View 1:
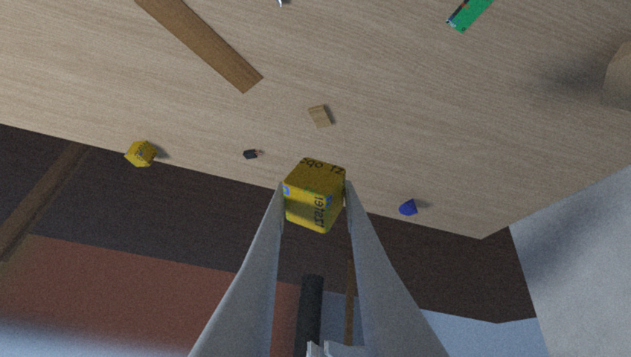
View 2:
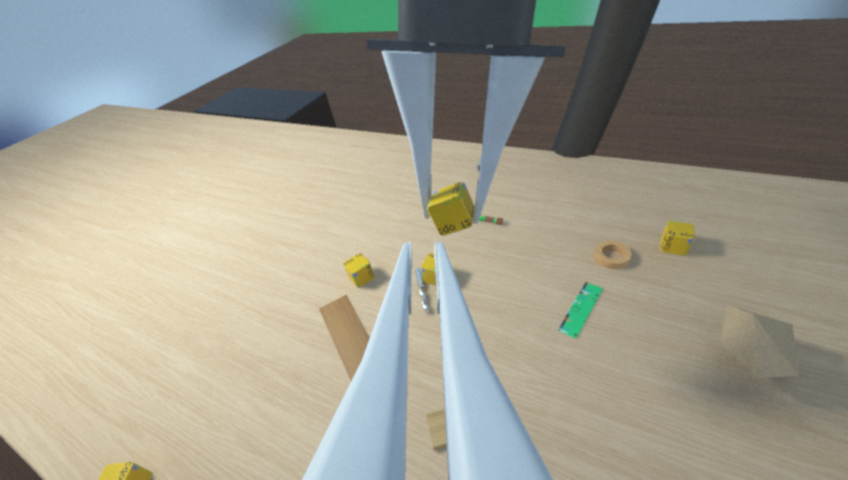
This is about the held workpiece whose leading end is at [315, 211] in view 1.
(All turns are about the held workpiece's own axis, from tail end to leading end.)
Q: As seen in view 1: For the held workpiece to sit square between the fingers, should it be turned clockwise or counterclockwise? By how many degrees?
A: 27° counterclockwise
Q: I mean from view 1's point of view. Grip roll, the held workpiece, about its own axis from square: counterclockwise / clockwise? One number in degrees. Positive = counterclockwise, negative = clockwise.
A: -27
